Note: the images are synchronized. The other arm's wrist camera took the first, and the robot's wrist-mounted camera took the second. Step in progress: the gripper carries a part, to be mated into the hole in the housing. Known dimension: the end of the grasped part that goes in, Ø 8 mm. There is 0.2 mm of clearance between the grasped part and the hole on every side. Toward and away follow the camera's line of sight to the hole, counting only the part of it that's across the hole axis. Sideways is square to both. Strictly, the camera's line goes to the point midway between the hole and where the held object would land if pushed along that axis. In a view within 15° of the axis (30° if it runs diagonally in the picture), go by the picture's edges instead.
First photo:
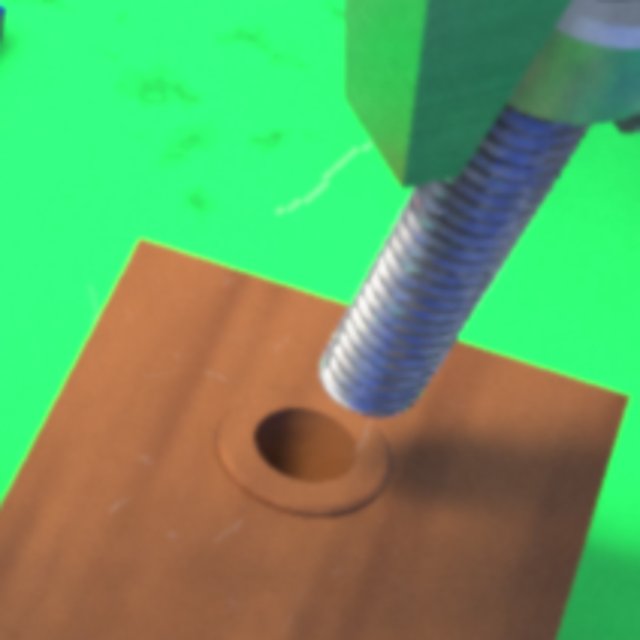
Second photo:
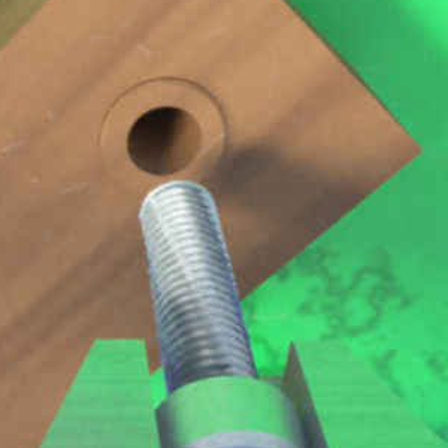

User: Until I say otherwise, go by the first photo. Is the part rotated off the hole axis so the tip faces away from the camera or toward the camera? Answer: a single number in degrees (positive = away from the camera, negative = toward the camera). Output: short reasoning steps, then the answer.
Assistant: If it were straight, the part would be seen about 49° from end-on
It's seen about 43° from end-on
Its tail end leans 49 - 43 = 6° toward the camera, so its tip points away from the camera
So: 6
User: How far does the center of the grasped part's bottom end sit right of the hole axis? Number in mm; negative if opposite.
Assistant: 2.3
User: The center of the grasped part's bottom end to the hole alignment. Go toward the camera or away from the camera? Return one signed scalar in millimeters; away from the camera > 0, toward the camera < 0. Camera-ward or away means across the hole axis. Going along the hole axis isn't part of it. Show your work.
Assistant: The first photo: tip at [369, 378], hole at [305, 444]
The second photo: tip at [177, 210], hole at [164, 141]
Let g be the gap along the axis, d the offset away from the first photo's camera, and s the offset to the right in the first photo
s ≈ 2.3 mm
In the first photo it looks 6.1 mm out along the axis: 0.73 g + 0.68 d - 0.01 s = 6.1
In the second photo it looks -1.1 mm across the axis (right is positive): 0.92 d + 0.39 s = -1.1
Solving: g = 10.4 mm, d = -2.2 mm
So: 2.2
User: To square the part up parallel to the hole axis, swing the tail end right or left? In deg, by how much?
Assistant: left, 3 degrees
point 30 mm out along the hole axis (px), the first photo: [442, 142]
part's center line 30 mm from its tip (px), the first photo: [546, 78]
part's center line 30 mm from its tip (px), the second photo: [217, 413]
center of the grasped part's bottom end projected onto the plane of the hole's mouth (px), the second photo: [163, 167]
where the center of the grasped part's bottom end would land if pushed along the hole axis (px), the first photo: [325, 472]
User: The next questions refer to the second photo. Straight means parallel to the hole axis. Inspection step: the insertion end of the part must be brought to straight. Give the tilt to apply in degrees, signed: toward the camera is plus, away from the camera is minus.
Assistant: -6°
